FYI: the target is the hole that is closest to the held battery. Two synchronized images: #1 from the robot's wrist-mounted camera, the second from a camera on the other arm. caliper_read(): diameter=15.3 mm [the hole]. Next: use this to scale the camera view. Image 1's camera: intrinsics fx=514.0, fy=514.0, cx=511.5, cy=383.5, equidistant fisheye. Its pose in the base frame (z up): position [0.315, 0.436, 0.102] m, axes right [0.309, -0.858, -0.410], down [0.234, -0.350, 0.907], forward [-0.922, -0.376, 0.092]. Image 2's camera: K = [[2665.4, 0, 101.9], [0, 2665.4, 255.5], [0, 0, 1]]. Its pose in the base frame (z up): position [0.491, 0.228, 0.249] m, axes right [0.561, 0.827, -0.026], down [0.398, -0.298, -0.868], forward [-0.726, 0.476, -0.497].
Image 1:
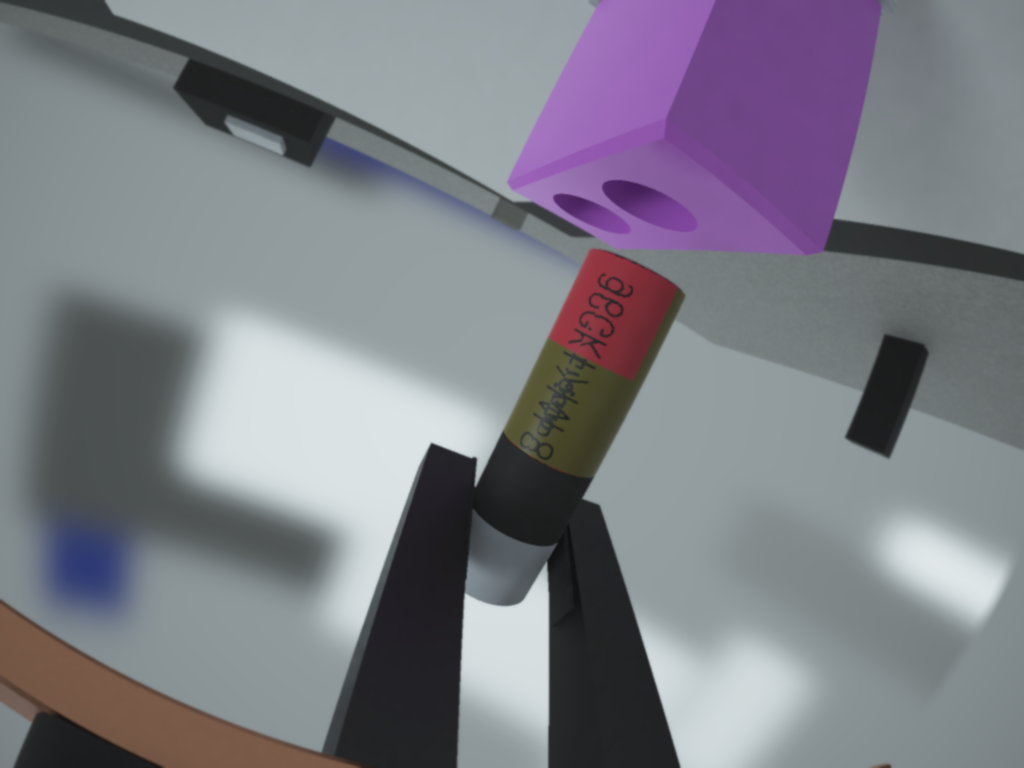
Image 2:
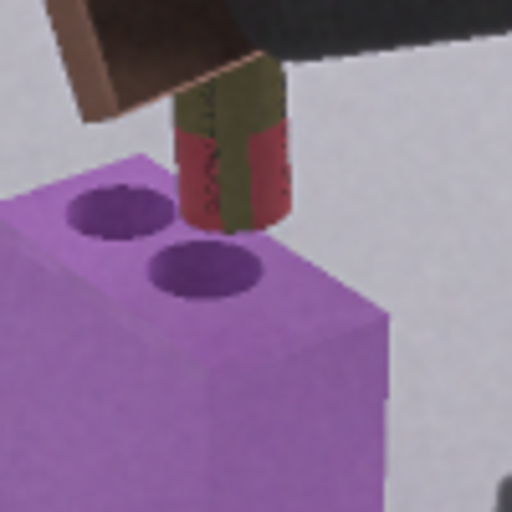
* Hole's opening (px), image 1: (649, 206)
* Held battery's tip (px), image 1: (638, 270)
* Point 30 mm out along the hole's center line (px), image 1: (566, 392)
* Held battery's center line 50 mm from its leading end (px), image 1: (483, 577)
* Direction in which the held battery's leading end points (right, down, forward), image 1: [0.42, -0.89, -0.17]
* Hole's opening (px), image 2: (204, 269)
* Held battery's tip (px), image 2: (236, 211)
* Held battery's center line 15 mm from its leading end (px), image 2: (228, 101)
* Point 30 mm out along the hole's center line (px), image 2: (202, 59)
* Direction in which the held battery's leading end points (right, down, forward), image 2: [0.08, 0.89, 0.44]
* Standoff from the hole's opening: 10.9 mm
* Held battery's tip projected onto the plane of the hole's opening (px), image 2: (236, 286)
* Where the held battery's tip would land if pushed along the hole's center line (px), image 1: (668, 201)
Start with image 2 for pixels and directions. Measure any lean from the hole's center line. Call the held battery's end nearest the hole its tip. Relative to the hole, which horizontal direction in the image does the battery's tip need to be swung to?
Left
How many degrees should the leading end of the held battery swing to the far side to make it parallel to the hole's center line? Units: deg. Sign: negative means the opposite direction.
+3
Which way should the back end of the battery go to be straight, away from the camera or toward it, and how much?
Toward the camera, 3 degrees.
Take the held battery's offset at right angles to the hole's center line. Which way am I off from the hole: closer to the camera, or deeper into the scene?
Closer to the camera.
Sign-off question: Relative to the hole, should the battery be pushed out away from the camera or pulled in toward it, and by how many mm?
Out away from the camera, 4.3 mm
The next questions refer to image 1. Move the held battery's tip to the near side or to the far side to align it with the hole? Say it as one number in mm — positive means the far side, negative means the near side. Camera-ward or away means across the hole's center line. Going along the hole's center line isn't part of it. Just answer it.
+5.5
